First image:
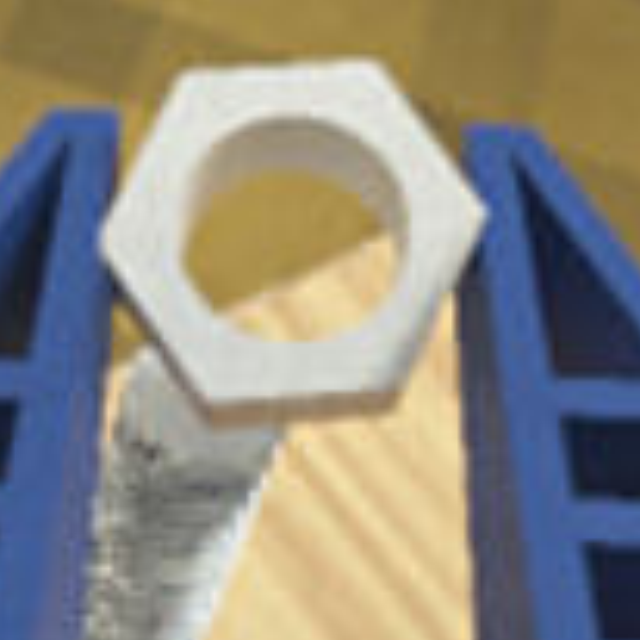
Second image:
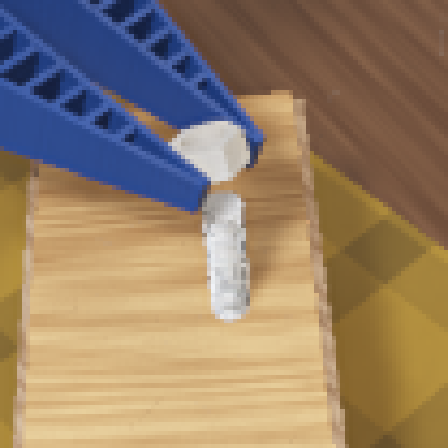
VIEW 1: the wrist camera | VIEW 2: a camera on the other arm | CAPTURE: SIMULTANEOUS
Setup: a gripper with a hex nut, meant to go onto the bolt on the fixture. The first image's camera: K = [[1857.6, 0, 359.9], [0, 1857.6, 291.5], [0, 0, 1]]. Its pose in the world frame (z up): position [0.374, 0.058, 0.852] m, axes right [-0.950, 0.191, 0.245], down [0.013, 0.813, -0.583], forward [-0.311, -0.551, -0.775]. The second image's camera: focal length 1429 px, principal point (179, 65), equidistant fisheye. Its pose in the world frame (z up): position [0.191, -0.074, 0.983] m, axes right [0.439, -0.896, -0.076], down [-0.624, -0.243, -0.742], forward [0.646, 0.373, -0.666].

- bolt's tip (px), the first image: (210, 393)
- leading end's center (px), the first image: (288, 272)
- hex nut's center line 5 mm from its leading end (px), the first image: (291, 239)
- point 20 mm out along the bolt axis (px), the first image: (308, 104)
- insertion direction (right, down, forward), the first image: [-0.25, 0.58, 0.77]
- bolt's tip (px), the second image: (222, 204)
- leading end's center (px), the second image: (212, 170)
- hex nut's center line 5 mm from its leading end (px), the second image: (205, 146)
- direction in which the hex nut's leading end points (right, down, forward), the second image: [0.28, 0.91, 0.32]
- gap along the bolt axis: 10.5 mm
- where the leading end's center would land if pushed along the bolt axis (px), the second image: (216, 207)
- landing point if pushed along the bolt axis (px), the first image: (238, 407)
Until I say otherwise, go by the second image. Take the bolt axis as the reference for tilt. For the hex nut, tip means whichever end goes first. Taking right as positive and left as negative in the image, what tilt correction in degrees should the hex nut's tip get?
-11°
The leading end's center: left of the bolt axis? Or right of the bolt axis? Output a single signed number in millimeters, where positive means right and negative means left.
-1.3
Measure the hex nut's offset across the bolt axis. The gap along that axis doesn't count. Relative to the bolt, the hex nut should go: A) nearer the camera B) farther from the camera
B
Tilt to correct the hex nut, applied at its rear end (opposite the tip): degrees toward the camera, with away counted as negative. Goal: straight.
22°
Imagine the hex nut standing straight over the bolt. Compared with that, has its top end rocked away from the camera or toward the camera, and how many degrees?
Away from the camera, 22 degrees.
